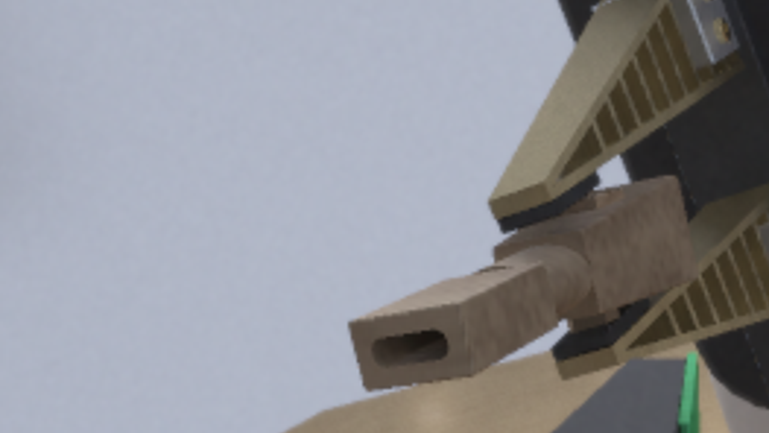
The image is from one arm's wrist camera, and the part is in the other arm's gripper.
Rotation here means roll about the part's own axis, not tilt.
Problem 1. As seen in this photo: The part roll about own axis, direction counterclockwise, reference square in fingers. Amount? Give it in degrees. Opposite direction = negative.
-7
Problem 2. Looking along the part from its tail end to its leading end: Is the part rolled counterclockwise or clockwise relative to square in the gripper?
counterclockwise
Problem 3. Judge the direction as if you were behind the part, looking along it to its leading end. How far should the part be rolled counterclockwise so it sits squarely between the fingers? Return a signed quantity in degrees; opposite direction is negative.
-7
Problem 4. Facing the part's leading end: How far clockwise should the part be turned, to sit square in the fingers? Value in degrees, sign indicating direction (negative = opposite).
-7
